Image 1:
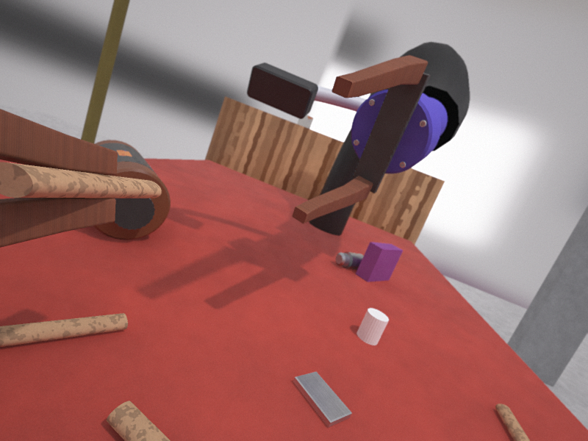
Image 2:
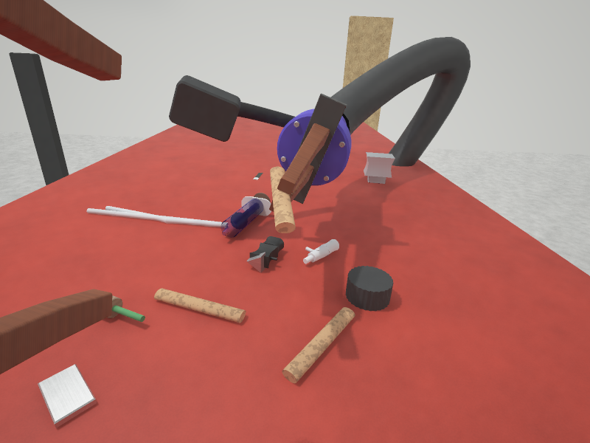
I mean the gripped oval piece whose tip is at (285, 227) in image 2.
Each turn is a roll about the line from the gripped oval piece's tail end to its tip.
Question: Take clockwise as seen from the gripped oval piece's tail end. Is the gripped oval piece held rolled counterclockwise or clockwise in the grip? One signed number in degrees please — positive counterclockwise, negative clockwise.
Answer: -17
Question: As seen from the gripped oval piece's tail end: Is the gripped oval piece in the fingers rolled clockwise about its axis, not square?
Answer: yes
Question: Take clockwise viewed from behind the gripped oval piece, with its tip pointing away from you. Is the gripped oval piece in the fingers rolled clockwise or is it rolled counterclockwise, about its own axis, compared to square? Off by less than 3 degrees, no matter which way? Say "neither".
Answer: clockwise
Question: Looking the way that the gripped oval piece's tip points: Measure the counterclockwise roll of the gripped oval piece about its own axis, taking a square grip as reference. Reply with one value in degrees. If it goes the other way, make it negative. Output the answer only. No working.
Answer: -17
